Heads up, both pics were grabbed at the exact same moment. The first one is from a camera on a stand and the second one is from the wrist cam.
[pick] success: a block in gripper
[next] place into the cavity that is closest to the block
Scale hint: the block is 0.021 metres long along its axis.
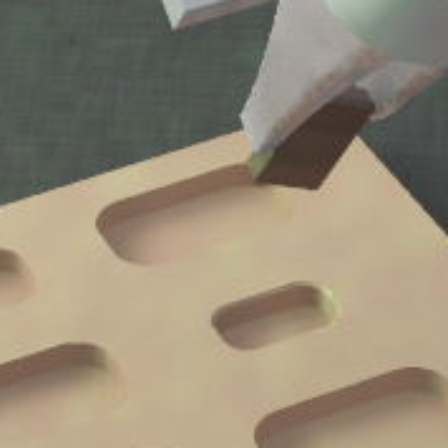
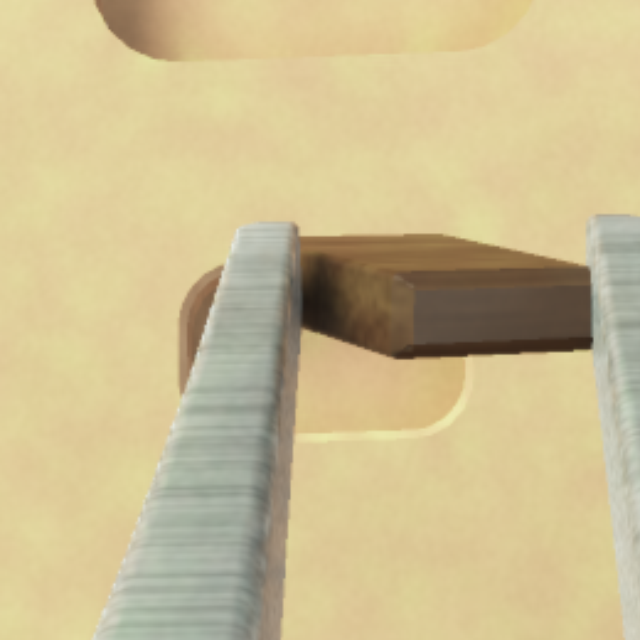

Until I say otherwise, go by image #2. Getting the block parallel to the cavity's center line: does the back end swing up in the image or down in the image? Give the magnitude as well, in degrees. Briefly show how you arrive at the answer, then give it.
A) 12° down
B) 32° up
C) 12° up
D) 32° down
Tip at (346,271)
20 mm back along its center line: (492,311)
If it were straight, that would be at (332,237)
The difference has a component of 68.8 px down in the image
At about 16.97 px/mm, that's 68.8 / 16.97 = 4.1 mm
Its back end leans asin(4.1 / 20) = 12° that way, so its tip points up in the image
=> C
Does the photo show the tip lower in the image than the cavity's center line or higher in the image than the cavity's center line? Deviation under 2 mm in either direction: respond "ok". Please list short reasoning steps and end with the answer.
Tip at (346,271), cavity at (325,348)
Gap along the axis ≈ 26.9 mm
Pushed straight in, it lands at (361,307)
Its miss has a component of 41.8 px up in the image
Scale that way ≈ 13.08 px/mm
Offset = 41.8 / 13.08 = 3.2 mm
=> Higher
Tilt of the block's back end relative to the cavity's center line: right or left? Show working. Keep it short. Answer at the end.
Tip at (346,271)
20 mm back along its center line: (492,311)
If it were straight, that would be at (332,237)
The difference has a component of 158.7 px right
At about 16.69 px/mm, that's 158.7 / 16.69 = 9.5 mm
Its back end leans asin(9.5 / 20) = 28° that way, so its tip points left
=> Right
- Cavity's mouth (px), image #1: (276,315)
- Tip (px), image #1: (279,180)
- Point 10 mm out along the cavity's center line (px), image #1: (274,271)
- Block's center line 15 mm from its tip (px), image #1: (322,117)
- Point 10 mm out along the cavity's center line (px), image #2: (318,339)
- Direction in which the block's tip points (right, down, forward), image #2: [-0.46, 0.07, 0.89]
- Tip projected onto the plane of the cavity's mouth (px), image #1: (283,300)
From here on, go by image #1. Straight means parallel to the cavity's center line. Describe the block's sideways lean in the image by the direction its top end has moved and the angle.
Right, 31°
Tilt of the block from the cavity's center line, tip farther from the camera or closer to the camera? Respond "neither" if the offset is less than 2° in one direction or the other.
neither
